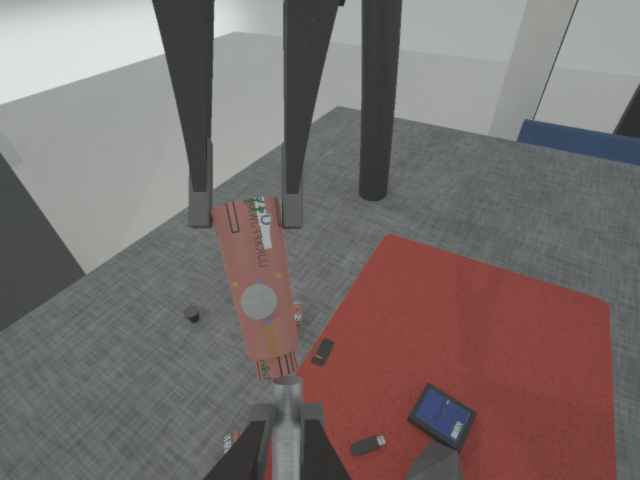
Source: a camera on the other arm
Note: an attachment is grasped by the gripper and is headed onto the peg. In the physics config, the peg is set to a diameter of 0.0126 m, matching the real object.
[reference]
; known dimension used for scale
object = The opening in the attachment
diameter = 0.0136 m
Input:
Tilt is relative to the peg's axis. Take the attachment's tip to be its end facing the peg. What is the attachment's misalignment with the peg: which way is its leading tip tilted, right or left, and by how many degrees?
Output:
Right, 11 degrees
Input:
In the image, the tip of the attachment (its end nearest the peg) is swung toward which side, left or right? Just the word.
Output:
right
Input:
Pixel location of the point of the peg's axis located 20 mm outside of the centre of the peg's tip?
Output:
[287, 331]
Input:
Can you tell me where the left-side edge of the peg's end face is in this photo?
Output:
[272, 380]
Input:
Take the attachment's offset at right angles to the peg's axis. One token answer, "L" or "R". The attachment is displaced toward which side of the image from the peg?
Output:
L
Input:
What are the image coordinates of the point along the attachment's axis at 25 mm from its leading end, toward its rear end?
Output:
[266, 312]
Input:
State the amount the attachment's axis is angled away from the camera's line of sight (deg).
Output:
74
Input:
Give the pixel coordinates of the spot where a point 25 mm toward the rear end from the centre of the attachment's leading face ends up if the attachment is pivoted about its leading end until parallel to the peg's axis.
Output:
[278, 311]
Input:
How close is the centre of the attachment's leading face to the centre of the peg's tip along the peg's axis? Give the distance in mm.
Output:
3.0 mm
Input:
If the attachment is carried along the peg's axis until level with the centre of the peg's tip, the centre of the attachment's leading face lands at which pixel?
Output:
[278, 379]
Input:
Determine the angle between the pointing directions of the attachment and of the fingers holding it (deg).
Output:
11
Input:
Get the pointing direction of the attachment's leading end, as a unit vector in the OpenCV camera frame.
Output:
[0.20, 0.98, -0.05]
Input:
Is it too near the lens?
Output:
No
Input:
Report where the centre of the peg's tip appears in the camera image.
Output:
[287, 380]
